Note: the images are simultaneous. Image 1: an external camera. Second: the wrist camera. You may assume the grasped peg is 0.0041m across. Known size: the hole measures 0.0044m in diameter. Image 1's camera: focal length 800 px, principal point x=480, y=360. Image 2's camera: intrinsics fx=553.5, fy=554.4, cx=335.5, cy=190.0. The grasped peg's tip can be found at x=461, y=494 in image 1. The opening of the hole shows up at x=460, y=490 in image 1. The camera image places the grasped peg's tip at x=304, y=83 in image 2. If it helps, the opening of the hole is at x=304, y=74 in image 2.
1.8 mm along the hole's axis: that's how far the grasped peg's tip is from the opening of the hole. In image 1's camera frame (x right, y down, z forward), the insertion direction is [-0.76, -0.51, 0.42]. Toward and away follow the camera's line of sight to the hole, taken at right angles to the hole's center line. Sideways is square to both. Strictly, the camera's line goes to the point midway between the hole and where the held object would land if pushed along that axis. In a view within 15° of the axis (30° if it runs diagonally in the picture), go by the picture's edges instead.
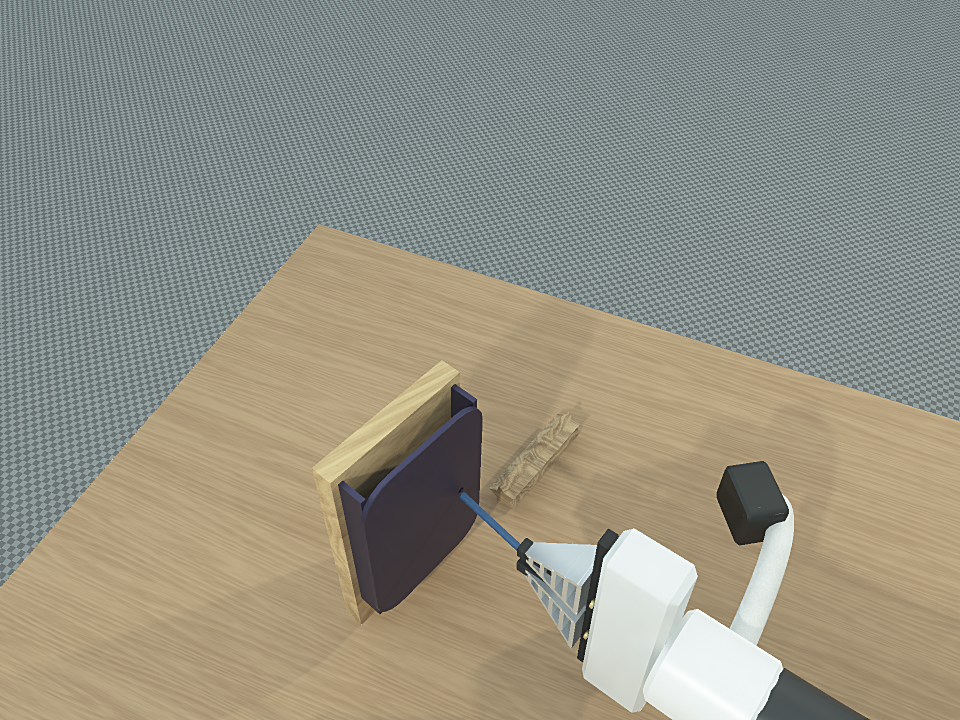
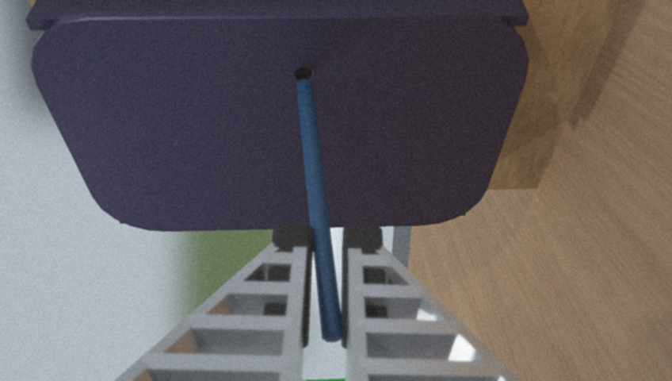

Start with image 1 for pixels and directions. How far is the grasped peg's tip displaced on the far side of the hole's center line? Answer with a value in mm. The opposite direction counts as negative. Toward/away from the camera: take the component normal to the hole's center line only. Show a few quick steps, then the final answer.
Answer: Image 1: tip at x=461, y=494, hole at x=460, y=490
Image 2: tip at x=304, y=83, hole at x=304, y=74
Let g be the gap along the axis, d the offset away from image 1's camera, and s the offset downward in image 1
s ≈ 1.4 mm
In image 1 it looks 1.5 mm out along the axis: 0.94 g + 0.35 d = 1.5
In image 2 it looks 0.1 mm across the axis (right is positive): 0.9 d + 0.44 s = 0.1
Solving: g = 1.8 mm, d = -0.6 mm
Answer: -0.6
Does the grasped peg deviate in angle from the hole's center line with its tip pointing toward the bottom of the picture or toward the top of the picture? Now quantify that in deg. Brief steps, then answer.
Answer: Tip at x=461, y=494
30 mm back along its center line: x=501, y=531
If it were straight, that would be at x=503, y=526
The difference has a component of 4.9 px toward the bottom of the picture
At about 1.9 px/mm, that's 4.9 / 1.9 = 2.6 mm
Its tail end leans asin(2.6 / 30) = 5° that way, so its tip points toward the top of the picture
Answer: Up, 5°
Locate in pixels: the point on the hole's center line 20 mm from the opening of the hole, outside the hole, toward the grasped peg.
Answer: x=488, y=512
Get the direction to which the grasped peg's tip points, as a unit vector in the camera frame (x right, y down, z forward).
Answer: [-0.71, -0.58, 0.39]
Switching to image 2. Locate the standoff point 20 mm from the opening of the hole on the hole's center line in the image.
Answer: x=304, y=128
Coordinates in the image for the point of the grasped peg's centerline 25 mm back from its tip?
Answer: x=312, y=158
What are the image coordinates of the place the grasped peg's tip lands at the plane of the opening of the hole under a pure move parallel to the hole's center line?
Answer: x=304, y=79
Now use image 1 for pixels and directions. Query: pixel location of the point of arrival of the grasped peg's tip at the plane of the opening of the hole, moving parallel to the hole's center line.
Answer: x=459, y=492
